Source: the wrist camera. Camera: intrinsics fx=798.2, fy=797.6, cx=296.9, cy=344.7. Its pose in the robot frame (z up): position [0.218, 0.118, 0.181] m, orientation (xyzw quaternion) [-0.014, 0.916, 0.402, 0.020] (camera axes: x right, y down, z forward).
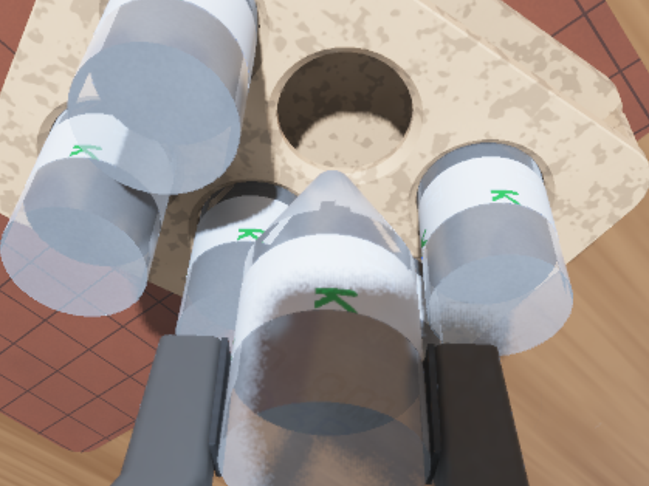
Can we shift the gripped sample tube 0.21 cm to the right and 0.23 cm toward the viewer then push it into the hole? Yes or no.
No. That move goes the wrong way. Shift the gripped sample tube 0.21 cm to the right and 0.23 cm away from the viewer. Then guide it straight in.
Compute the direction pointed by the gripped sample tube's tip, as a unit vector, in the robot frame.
[0.00, 0.00, -1.00]
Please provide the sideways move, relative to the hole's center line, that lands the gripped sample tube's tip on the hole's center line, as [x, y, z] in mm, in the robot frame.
[-2.2, 2.2, 0.0]
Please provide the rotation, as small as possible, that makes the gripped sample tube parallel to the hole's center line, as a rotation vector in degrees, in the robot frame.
[0, 0, 0]
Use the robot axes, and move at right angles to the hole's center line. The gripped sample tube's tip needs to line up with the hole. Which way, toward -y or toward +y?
+y
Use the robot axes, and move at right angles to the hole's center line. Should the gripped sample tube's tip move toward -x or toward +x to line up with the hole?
-x
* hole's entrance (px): [344, 121]
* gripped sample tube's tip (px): [332, 185]
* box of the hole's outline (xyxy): [276, 56, 413, 178]
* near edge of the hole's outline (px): [346, 56]
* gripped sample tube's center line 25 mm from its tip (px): [329, 276]
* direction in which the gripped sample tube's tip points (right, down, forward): [0.05, -0.73, 0.68]
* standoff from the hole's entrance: 2.59 cm
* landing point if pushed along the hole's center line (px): [334, 111]
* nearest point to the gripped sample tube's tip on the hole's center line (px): [343, 196]
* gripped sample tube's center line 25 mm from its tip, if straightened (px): [329, 276]
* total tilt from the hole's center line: 0°
